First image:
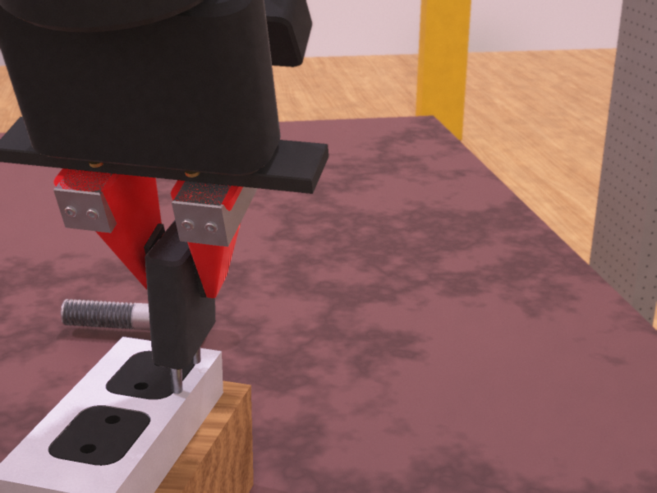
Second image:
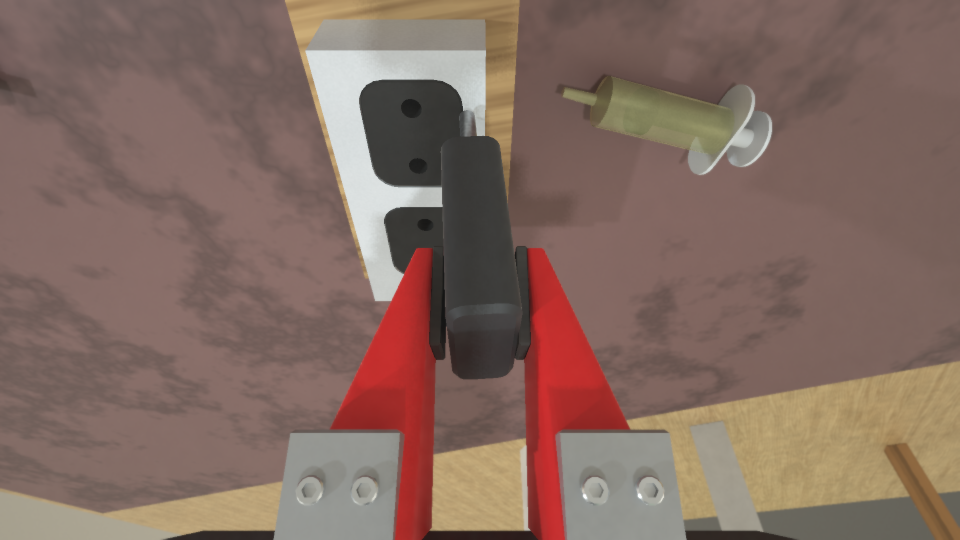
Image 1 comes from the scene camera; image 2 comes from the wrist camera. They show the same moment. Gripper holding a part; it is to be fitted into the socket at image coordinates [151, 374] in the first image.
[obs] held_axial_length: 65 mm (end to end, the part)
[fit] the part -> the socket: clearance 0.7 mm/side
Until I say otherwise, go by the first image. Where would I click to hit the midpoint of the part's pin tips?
(186, 376)

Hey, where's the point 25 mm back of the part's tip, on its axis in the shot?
(184, 325)

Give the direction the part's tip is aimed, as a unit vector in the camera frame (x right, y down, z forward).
[-0.04, 0.85, 0.53]

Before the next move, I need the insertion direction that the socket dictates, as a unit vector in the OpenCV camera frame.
[-0.01, 0.92, 0.39]

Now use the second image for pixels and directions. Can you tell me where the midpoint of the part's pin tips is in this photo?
(467, 143)

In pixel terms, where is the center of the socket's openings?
(415, 138)

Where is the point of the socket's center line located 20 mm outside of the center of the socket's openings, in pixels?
(407, 181)

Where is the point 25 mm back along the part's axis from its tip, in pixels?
(472, 208)

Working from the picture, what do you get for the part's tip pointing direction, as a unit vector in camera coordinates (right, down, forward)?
[-0.07, -0.83, 0.55]

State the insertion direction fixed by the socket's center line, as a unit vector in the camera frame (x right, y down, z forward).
[0.00, -0.75, 0.66]

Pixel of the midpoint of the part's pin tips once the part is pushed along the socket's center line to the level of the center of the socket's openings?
(467, 139)

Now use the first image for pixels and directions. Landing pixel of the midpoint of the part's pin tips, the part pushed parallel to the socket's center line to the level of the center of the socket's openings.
(186, 379)

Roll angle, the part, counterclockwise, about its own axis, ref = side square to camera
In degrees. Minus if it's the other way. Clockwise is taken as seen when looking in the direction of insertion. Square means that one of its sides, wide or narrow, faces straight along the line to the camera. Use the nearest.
-24

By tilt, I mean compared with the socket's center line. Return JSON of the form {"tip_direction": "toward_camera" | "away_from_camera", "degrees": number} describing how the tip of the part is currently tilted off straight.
{"tip_direction": "away_from_camera", "degrees": 9}

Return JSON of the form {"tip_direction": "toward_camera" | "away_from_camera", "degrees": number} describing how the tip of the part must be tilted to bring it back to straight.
{"tip_direction": "toward_camera", "degrees": 9}

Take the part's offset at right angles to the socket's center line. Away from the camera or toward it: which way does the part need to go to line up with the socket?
away

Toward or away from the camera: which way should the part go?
Away from the camera

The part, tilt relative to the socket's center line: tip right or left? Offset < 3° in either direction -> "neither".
neither

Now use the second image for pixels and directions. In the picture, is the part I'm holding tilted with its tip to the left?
Yes

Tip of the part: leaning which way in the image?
Left

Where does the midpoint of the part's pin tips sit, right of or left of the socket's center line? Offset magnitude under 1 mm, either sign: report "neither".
Right
